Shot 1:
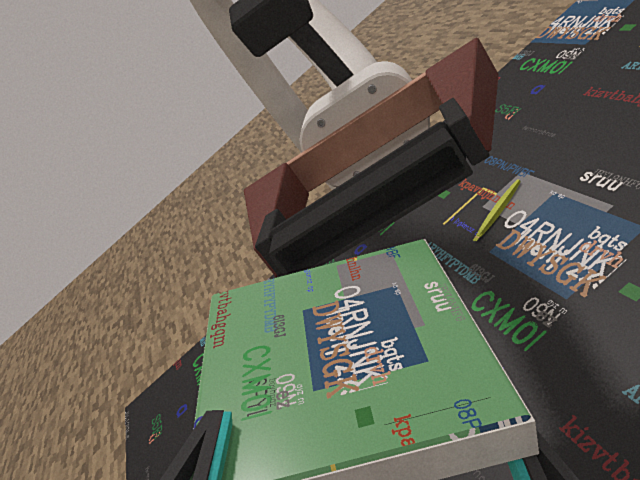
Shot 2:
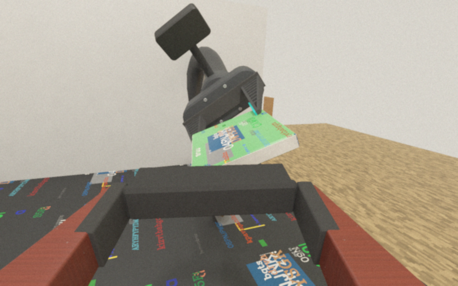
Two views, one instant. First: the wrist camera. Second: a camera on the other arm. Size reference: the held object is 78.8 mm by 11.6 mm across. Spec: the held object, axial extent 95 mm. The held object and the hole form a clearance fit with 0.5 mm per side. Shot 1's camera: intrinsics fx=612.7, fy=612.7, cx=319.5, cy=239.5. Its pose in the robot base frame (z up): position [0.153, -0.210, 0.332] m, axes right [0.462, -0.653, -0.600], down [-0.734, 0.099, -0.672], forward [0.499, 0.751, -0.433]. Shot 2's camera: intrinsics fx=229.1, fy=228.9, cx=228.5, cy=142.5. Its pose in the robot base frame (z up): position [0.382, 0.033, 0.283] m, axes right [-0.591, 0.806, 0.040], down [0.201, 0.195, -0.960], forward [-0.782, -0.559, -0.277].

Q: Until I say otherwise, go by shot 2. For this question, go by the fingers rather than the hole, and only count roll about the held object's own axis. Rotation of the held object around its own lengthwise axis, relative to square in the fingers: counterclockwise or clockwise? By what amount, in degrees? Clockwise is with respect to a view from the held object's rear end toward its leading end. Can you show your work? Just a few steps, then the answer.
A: Across its leading end, its midline runs from [194, 183] to [298, 140]
Square in the fingers, that would run from [201, 193] to [293, 129]
So it's rolled about 14° counterclockwise
Answer: counterclockwise, 14 degrees

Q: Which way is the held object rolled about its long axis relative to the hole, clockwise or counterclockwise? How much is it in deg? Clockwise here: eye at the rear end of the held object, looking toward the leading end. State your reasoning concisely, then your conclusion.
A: Across its leading end, its midline runs from [194, 183] to [298, 140]
Matched to the hole, that would run from [190, 165] to [299, 158]
So it's rolled about 20° clockwise
Answer: clockwise, 20 degrees

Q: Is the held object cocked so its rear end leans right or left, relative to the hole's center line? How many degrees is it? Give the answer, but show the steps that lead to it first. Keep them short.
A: Leading end at [246, 162]
50 mm back along its center line: [234, 139]
If it were straight, that would be at [239, 135]
The difference has a component of 4.9 px left
At about 1.11 px/mm, that's 4.9 / 1.11 = 4.4 mm
Its rear end leans asin(4.4 / 50) = 5° that way, so its leading end points right
Answer: left, 5 degrees

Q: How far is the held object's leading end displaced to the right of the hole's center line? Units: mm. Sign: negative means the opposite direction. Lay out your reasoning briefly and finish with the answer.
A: Leading end at [246, 162], hole at [212, 177]
Gap along the axis ≈ 23.1 mm
Pushed straight in, it lands at [251, 180]
Its miss has a component of 38.2 px right
Scale that way ≈ 1.67 px/mm
Offset = 38.2 / 1.67 = 22.9 mm
Answer: 22.9

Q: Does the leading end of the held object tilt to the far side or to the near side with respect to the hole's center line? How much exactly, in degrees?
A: near side, 4 degrees

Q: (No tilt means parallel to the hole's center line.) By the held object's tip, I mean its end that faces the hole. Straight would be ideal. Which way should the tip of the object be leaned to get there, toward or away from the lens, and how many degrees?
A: Away from the lens, 4°

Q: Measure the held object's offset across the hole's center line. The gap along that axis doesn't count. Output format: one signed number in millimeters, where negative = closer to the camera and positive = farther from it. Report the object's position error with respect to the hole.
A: 5.9

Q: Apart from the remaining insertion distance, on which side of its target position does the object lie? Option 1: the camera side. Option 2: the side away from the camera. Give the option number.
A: 2
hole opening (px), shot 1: [367, 215]
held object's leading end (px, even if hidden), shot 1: [321, 279]
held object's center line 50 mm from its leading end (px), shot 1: [337, 361]
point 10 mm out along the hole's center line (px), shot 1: [369, 224]
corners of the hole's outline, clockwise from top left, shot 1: [274, 255], [450, 144], [467, 172], [292, 278]
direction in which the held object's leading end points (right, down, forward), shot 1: [-0.09, -0.41, 0.91]
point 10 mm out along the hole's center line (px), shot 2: [212, 168]
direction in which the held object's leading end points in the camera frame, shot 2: [0.14, 0.34, -0.93]
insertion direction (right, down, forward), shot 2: [0.06, 0.41, -0.91]
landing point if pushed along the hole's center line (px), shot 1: [321, 252]

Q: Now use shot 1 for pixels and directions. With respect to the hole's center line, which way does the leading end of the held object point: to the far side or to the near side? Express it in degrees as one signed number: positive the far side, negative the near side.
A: -1

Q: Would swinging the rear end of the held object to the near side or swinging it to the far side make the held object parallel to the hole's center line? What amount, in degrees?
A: near side, 1 degree
